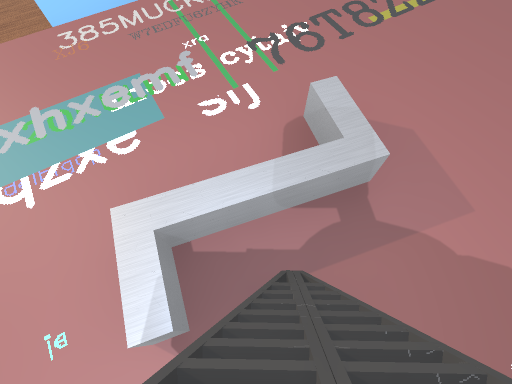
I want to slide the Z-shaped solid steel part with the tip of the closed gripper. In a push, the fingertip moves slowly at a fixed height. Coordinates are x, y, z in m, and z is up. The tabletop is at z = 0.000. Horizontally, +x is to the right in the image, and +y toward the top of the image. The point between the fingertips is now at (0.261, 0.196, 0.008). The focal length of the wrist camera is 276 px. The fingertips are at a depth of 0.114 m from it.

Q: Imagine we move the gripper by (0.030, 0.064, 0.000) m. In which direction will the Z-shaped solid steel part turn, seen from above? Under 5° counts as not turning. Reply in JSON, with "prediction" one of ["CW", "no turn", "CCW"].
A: {"prediction": "CCW"}

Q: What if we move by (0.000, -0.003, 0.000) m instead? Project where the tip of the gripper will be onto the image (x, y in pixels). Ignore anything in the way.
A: (292, 298)

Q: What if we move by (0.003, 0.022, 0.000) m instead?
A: (294, 237)
